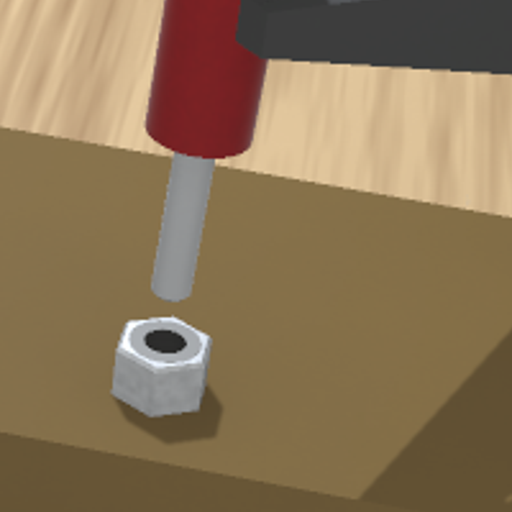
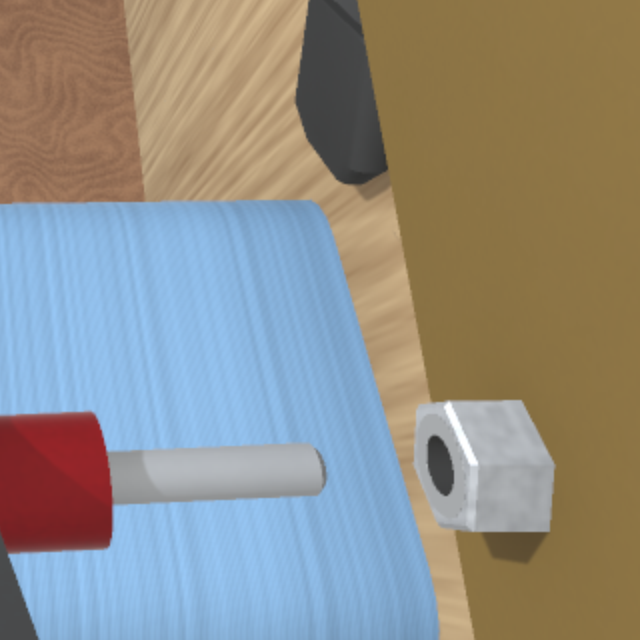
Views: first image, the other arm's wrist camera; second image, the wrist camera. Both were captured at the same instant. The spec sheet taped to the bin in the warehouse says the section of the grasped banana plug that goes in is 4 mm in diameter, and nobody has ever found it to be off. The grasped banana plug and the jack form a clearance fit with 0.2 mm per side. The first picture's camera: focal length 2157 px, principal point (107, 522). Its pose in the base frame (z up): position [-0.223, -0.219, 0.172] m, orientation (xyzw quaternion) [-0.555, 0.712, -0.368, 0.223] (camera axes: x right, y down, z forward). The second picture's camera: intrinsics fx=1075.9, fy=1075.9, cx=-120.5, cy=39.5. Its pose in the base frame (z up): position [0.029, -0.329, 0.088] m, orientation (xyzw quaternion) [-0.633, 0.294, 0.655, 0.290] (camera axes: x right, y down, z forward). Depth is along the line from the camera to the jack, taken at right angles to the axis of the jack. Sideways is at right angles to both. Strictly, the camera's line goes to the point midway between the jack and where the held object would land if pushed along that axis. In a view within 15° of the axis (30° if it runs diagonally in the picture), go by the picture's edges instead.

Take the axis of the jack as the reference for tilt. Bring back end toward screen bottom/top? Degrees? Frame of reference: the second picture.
Toward screen top, 2°

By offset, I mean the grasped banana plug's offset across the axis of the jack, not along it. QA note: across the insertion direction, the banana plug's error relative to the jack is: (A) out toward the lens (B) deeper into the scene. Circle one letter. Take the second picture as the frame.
B

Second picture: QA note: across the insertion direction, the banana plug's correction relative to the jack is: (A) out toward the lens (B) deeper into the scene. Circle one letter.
A

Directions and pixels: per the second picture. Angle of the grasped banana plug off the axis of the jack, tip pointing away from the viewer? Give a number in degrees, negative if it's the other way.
2

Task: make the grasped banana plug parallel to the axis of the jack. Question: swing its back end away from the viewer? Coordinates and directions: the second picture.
Yes

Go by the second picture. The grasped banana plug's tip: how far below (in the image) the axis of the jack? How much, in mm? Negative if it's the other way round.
0.2
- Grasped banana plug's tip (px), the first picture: (170, 294)
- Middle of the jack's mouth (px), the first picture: (165, 341)
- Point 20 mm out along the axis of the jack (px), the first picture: (187, 171)
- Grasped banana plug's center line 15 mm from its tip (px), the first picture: (193, 160)
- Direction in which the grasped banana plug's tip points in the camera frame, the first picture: [-0.13, 0.79, 0.60]
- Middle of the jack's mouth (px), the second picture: (440, 465)
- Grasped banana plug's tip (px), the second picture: (319, 468)
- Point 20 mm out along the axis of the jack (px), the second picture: (180, 466)
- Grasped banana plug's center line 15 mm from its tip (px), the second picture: (134, 477)
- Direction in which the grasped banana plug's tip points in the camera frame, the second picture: [1.00, -0.04, 0.02]
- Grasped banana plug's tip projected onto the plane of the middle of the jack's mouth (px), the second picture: (420, 467)
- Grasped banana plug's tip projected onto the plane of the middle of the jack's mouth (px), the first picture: (161, 361)

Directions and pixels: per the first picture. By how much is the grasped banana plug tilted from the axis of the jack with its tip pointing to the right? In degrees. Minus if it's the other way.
-2
